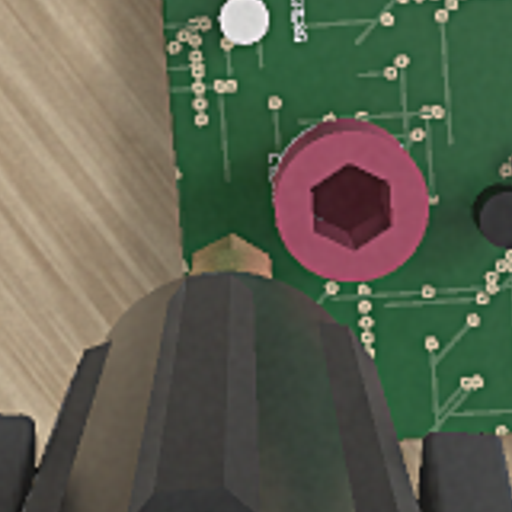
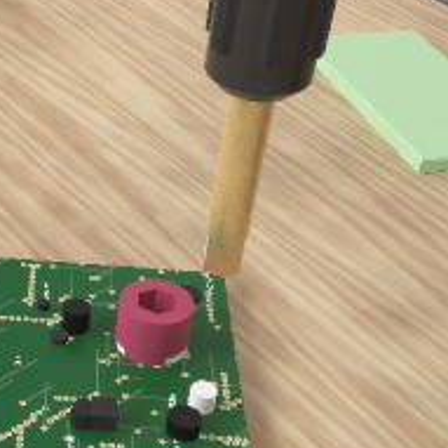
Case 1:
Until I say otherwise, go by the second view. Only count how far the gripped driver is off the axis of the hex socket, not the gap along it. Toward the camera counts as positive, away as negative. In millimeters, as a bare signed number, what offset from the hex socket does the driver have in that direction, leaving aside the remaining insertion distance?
-8

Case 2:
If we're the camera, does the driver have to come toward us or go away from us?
toward us

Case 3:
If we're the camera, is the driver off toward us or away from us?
away from us

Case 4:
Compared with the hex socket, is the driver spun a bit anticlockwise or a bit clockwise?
clockwise

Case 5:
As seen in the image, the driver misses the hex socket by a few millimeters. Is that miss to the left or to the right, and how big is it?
To the right, 14 mm

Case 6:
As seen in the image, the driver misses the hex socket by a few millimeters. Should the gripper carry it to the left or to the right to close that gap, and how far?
To the left, 14 mm

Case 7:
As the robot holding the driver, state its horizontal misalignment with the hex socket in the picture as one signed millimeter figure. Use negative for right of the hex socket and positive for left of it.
-14 mm
